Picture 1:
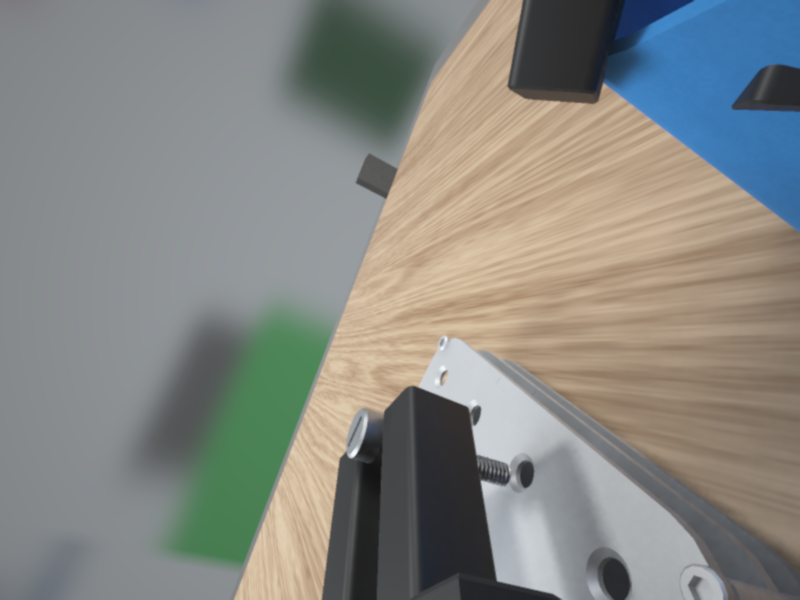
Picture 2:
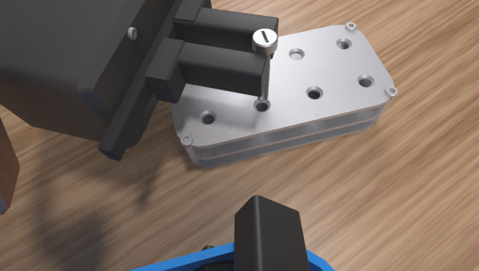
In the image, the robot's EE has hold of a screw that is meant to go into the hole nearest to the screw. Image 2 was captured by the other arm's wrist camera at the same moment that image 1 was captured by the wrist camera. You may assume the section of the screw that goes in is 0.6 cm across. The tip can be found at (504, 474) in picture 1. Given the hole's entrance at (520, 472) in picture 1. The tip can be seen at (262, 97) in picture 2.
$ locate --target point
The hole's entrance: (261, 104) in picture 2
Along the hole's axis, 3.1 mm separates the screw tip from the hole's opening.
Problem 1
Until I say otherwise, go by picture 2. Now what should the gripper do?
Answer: Move the screw 2.7 mm toward the camera. Then push it straight in.

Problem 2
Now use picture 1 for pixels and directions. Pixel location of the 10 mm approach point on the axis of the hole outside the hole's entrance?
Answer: (489, 462)

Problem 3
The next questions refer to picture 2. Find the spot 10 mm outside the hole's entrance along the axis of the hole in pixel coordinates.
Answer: (262, 94)

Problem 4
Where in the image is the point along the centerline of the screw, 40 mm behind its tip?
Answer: (264, 40)

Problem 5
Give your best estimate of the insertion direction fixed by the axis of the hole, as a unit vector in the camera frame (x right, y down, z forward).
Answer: [0.05, 0.48, 0.87]

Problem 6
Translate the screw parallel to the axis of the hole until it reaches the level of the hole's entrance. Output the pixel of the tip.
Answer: (262, 101)

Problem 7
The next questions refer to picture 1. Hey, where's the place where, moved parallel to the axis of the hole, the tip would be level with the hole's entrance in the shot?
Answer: (514, 477)
